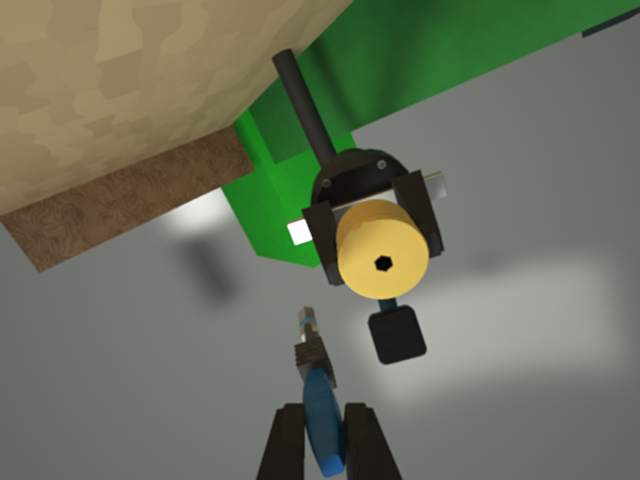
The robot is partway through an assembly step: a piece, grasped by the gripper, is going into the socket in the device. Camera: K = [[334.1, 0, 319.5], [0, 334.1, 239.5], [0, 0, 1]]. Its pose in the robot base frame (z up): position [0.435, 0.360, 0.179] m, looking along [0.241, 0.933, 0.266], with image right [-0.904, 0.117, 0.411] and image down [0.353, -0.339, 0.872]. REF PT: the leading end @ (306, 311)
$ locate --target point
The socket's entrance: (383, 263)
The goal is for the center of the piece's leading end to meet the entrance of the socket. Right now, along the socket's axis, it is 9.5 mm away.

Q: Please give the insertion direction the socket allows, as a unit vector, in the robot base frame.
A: [0.07, 0.99, -0.08]
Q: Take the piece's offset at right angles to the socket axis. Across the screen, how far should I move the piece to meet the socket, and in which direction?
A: 32.4 mm to the right
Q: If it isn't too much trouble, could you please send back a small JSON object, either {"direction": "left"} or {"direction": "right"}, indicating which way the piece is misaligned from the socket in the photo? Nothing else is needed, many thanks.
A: {"direction": "left"}
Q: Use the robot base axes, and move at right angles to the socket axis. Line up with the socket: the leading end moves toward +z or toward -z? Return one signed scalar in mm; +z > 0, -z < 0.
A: -2.6
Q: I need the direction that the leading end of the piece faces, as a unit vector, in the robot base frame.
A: [0.22, 0.97, -0.09]
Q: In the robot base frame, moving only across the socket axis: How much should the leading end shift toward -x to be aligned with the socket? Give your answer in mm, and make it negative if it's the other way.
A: 34.8
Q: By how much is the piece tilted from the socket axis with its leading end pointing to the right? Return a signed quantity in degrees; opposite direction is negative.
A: -8.3
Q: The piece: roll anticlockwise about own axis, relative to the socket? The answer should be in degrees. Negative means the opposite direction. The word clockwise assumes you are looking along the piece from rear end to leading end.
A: -1.7
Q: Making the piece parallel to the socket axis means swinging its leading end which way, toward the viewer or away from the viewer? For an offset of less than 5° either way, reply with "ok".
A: ok
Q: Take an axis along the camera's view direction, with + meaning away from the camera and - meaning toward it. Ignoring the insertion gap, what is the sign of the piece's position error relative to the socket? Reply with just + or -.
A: +
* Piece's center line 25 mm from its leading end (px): (313, 352)
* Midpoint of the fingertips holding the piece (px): (324, 415)
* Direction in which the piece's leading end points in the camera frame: [-0.12, -0.33, 0.94]
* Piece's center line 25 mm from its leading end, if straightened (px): (302, 356)
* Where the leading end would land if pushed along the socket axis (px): (307, 298)
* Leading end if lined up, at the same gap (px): (387, 275)
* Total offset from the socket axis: 35.0 mm
